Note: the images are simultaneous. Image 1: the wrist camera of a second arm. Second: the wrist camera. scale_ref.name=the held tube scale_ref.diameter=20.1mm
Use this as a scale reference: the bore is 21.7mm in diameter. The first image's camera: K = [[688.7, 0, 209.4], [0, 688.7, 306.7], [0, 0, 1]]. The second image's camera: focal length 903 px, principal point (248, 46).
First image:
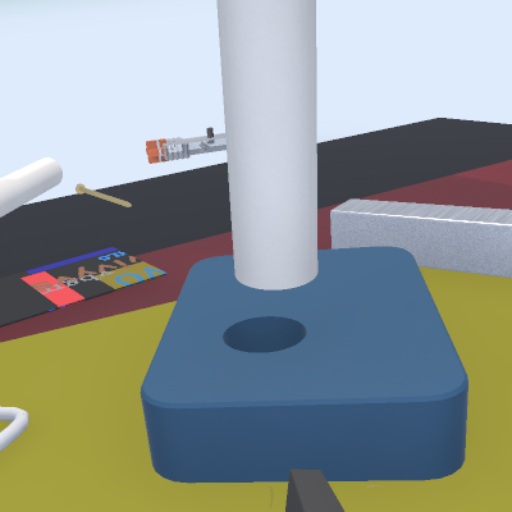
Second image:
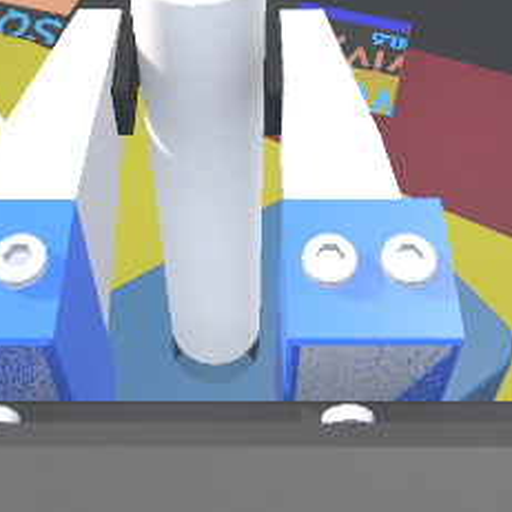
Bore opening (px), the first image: (264, 333)
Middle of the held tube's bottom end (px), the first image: (276, 271)
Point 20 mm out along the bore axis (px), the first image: (258, 260)
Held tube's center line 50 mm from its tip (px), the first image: (268, 55)
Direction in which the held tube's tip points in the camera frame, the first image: [0.08, 0.89, 0.46]
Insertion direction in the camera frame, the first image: [0.11, 0.92, 0.39]
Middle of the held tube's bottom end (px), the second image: (215, 322)
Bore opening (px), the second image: (215, 342)
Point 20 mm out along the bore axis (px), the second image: (216, 297)
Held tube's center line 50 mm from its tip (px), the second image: (209, 196)
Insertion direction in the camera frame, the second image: [-0.04, 0.75, 0.66]
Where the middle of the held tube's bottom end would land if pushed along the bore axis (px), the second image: (214, 362)
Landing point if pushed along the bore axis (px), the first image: (280, 338)

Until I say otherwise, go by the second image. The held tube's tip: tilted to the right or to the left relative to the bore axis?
Right

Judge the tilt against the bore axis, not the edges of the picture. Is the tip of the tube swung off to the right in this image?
Yes.

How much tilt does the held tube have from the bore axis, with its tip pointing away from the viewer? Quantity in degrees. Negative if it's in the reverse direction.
4

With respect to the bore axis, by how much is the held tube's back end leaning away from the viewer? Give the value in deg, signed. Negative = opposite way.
-4

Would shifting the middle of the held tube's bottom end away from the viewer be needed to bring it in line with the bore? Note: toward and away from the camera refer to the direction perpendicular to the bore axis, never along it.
Yes

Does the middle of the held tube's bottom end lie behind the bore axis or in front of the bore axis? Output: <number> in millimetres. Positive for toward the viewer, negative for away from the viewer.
5.3

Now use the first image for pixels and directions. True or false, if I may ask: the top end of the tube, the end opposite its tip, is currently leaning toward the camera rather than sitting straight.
True

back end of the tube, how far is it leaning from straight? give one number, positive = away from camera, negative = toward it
-4°
